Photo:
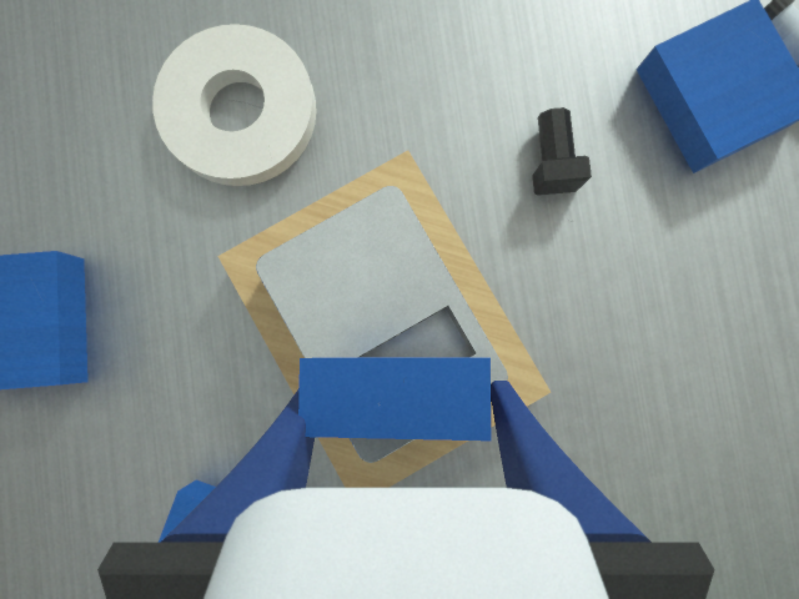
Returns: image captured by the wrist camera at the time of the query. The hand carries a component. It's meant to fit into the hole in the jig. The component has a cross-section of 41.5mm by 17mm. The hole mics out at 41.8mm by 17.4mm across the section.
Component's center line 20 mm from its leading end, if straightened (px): x=420, y=391
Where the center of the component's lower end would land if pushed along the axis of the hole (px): x=418, y=384
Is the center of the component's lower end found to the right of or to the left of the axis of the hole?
Right
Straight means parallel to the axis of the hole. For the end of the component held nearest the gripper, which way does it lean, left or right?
left
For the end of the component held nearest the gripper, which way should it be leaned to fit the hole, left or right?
right
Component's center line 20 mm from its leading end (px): x=409, y=390
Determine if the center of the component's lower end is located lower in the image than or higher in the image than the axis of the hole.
Lower
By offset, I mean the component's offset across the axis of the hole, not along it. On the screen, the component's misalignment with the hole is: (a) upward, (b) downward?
(b) downward
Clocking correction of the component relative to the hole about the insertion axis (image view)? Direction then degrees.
CCW 30 deg
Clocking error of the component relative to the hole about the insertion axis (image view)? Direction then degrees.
CW 30 deg
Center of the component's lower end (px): x=419, y=386
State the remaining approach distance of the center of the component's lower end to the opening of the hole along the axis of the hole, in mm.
Unclear from nearly end-on: roughly 0 to 17 mm. A look from the side would settle it.
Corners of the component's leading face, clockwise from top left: x=349, y=357, x=490, y=357, x=491, y=417, x=349, y=415
